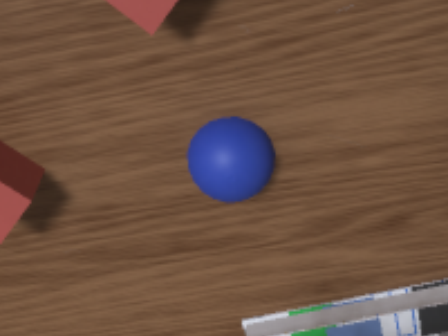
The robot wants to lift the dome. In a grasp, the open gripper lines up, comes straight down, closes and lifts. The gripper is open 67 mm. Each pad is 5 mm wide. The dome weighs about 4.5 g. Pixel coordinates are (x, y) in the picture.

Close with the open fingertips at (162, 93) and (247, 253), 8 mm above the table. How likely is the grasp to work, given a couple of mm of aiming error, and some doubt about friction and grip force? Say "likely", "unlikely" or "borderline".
borderline
